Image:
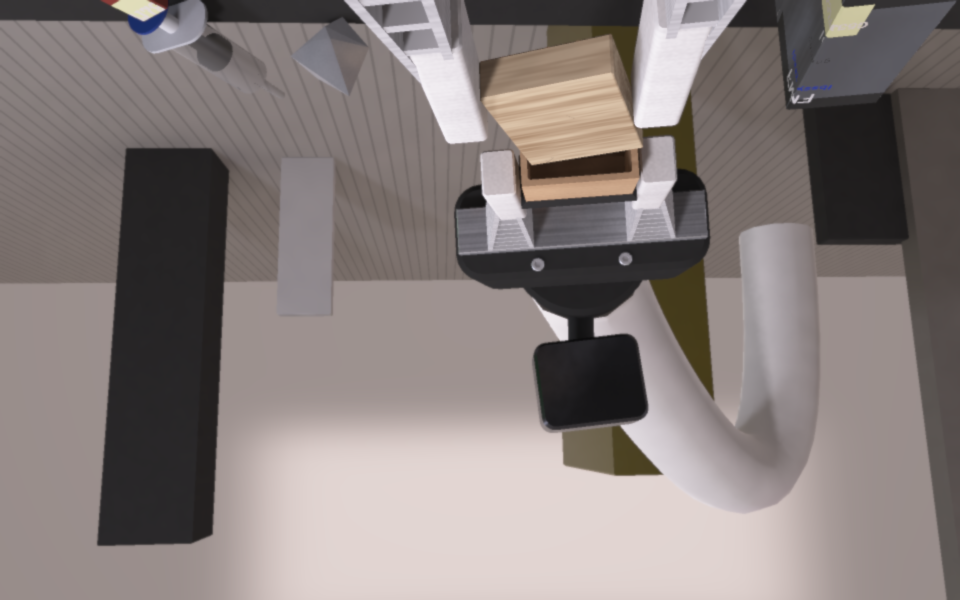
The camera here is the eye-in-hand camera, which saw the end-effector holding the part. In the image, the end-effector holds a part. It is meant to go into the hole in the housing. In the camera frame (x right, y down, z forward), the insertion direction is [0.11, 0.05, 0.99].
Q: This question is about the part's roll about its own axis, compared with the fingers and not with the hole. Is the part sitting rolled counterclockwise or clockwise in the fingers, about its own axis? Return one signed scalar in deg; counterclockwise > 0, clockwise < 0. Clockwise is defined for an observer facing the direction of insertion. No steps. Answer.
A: -1
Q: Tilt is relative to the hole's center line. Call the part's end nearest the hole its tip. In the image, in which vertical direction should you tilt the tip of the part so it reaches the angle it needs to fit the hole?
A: Up
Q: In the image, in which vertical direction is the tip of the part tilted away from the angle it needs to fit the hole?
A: Down
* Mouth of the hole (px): (578, 158)
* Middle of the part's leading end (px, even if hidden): (585, 139)
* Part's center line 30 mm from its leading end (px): (548, 76)
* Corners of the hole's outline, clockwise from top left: (525, 145), (630, 136), (632, 172), (527, 180)
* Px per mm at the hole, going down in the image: 4.0
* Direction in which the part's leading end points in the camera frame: [0.36, 0.20, 0.91]
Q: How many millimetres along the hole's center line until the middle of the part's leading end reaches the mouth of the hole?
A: Unclear from nearly end-on: about 13 to 34 mm. A side view would settle it.
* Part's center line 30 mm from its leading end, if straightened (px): (589, 97)
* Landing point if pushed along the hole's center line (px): (583, 160)
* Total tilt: 17 deg
